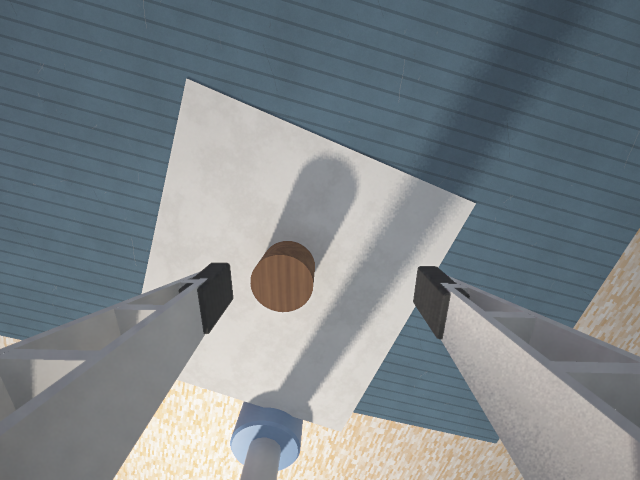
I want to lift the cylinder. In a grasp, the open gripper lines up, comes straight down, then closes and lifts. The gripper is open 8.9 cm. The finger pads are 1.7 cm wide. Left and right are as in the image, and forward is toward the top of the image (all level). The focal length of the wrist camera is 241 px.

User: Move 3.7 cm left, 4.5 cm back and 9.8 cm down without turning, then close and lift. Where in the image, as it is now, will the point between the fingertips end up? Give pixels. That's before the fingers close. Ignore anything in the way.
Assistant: [284, 278]

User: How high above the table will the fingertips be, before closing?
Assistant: 3.0 cm

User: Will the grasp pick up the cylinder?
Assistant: Yes.

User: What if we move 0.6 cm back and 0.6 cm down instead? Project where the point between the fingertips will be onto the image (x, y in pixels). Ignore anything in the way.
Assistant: [323, 288]

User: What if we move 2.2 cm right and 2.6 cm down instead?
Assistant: [360, 263]

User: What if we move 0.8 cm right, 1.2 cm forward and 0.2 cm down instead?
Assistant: [340, 259]
